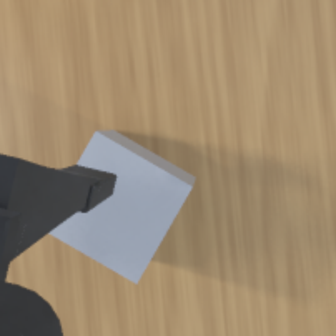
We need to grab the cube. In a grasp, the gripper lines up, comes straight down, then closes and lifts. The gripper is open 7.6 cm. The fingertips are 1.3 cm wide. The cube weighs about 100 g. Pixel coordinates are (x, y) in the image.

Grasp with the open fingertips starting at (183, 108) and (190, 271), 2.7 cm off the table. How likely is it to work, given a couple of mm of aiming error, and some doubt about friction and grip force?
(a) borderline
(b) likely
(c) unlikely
c
